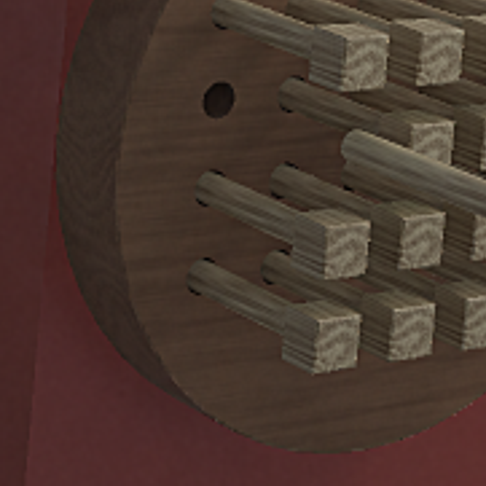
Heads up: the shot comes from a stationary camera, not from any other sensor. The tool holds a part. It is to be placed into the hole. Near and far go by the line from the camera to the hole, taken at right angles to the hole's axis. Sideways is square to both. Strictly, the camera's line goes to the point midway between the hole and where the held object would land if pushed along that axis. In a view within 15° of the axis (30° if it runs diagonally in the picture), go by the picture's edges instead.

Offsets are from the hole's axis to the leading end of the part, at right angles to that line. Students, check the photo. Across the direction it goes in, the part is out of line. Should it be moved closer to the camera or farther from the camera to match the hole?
Closer
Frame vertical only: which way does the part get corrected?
Toward the bottom
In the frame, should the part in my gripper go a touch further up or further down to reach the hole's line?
down
